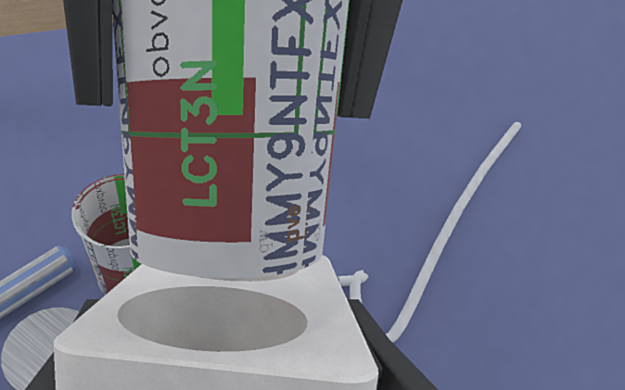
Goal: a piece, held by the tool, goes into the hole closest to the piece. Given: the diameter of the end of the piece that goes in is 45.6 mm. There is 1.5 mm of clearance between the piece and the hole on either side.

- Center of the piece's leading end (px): (225, 247)
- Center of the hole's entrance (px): (212, 312)
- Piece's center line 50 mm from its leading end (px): (228, 15)
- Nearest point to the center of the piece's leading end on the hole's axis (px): (215, 244)
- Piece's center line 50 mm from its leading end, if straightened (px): (236, 19)

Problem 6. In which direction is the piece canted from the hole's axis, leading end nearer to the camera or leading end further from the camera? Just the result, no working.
Further

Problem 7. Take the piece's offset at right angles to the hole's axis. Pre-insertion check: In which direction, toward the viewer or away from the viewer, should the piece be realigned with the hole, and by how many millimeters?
Away from the viewer, 3.4 mm

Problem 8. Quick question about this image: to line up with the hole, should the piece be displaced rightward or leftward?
It should be displaced leftward.

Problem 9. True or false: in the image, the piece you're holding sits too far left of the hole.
False

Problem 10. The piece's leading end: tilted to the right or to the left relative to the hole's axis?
Right
